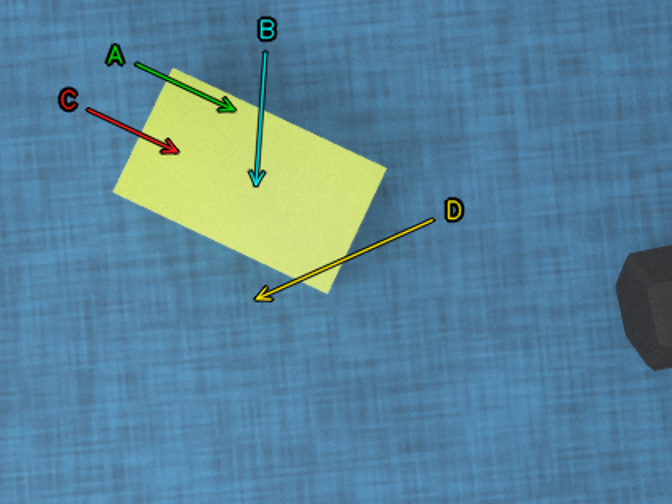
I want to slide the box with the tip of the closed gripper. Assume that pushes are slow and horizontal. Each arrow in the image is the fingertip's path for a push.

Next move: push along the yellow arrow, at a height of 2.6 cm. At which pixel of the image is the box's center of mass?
(253, 184)

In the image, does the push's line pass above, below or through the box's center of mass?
Below it

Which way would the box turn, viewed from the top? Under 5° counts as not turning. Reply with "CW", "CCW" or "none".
CW
